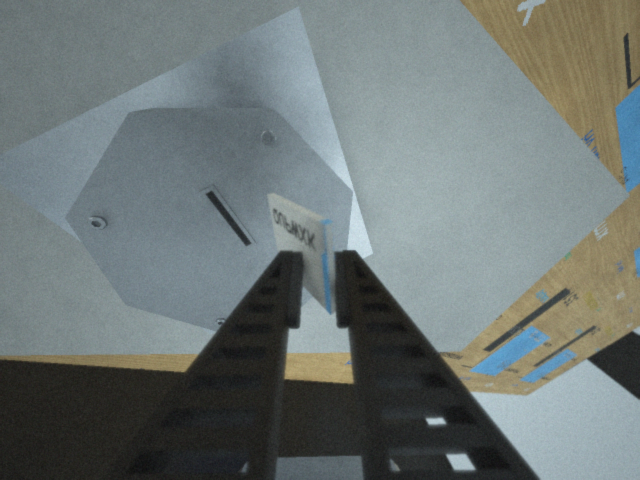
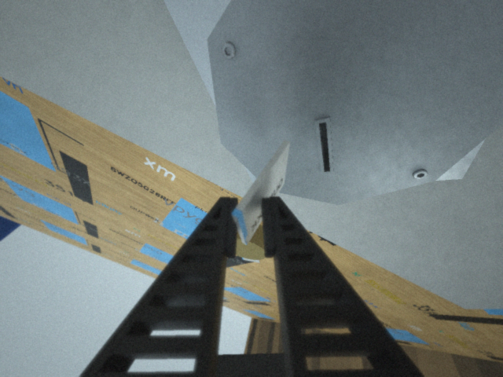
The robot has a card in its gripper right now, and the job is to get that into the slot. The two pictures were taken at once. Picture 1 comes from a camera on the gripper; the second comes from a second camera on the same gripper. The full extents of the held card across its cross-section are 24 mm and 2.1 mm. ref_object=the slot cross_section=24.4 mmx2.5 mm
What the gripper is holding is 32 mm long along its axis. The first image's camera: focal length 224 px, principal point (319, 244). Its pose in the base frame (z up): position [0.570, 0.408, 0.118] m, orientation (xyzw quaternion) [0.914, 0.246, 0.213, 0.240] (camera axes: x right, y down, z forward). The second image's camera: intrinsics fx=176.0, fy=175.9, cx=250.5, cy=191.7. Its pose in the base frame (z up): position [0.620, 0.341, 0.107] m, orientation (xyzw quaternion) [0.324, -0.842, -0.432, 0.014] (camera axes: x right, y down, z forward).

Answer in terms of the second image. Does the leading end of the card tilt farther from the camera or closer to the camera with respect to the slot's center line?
closer
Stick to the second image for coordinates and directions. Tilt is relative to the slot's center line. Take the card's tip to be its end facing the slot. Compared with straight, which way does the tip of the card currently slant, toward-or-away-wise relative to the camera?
Toward the camera
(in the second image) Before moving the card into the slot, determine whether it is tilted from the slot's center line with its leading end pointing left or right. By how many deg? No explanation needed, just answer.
17° right
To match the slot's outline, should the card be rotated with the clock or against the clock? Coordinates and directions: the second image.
against
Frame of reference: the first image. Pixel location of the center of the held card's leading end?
(276, 229)
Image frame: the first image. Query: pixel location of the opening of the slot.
(230, 221)
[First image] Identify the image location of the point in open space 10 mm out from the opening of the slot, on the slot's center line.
(229, 235)
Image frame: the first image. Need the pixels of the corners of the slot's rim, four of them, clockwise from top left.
(205, 194), (212, 190), (251, 243), (246, 246)
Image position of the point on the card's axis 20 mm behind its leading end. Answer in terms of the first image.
(305, 252)
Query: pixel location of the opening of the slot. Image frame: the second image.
(325, 149)
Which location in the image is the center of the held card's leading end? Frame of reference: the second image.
(284, 164)
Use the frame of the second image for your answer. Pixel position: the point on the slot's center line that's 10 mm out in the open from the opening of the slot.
(325, 165)
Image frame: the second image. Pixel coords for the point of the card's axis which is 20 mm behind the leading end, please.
(259, 203)
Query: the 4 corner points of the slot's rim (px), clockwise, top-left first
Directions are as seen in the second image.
(318, 123), (326, 121), (330, 171), (324, 172)
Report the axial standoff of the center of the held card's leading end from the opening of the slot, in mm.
12.4
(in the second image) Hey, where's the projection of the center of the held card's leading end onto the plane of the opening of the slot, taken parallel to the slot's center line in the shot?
(288, 146)
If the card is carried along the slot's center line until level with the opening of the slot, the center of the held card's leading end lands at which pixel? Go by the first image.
(272, 213)
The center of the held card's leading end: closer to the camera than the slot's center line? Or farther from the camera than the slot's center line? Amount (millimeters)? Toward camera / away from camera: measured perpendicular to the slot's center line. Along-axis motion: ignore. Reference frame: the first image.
2.6 mm closer
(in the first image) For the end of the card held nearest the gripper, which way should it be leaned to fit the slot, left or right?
left
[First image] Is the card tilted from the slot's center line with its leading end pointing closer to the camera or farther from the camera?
farther
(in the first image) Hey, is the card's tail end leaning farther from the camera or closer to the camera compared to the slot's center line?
closer
